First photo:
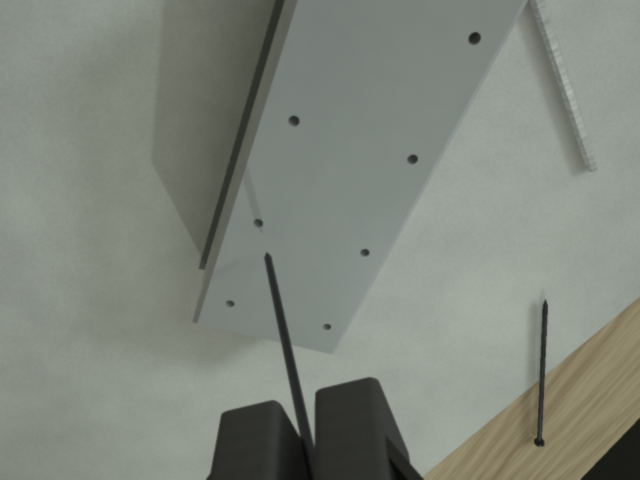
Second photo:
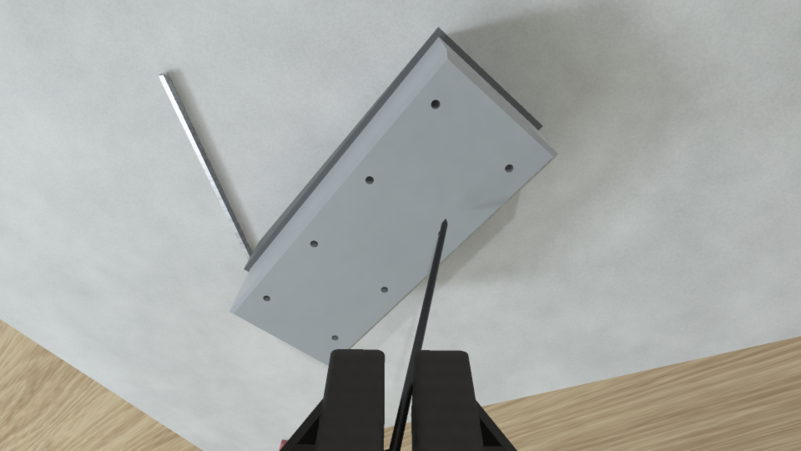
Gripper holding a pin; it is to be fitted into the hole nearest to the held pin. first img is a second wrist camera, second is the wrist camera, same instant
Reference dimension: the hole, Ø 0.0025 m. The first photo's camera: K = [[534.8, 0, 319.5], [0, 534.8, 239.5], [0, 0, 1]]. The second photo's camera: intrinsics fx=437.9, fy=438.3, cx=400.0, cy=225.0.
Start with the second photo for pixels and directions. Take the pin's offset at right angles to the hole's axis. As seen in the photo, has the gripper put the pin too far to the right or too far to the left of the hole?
It has put it too far to the right.
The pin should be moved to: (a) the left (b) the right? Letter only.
a
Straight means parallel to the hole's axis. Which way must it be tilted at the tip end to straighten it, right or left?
left
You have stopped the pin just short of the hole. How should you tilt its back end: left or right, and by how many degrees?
Right, 12°
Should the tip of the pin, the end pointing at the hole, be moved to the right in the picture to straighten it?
No
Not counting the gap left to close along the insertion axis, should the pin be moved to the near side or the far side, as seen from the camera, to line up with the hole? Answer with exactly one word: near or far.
far
